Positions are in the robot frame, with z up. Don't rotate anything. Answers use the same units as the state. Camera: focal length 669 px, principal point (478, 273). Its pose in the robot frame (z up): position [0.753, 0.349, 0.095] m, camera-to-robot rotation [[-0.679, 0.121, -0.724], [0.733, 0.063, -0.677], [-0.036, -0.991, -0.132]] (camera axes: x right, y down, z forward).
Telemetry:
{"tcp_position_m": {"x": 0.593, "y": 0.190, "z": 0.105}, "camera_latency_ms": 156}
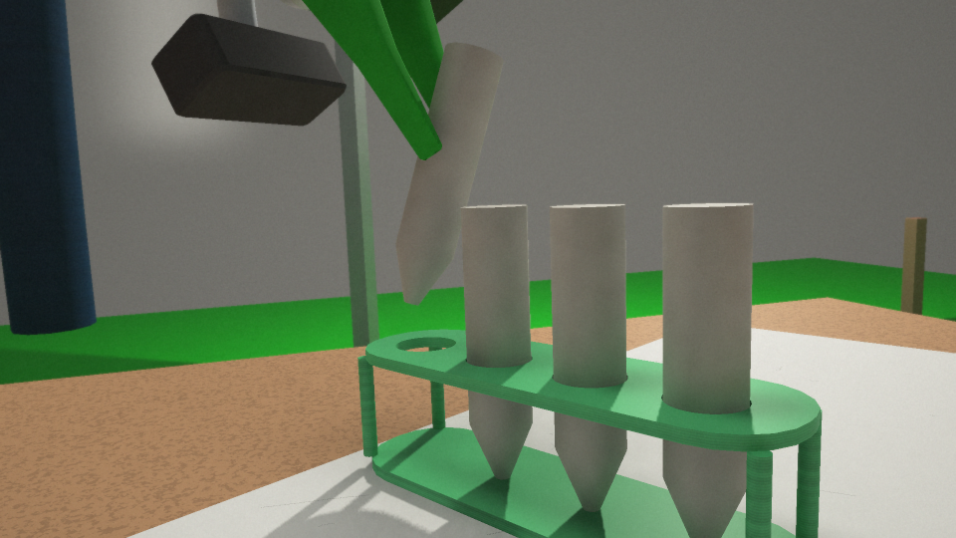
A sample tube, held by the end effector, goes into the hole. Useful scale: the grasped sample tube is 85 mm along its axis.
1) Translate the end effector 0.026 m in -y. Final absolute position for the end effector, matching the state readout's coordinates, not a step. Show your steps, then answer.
Now at {"x": 0.593, "y": 0.190, "z": 0.105}
Move by {"x": 0.000, "y": -0.026, "z": 0.000}
x: 0.593 + 0.000 = 0.593
y: 0.190 - 0.026 = 0.164
z: 0.105 + 0.000 = 0.105
So: {"x": 0.593, "y": 0.164, "z": 0.105}
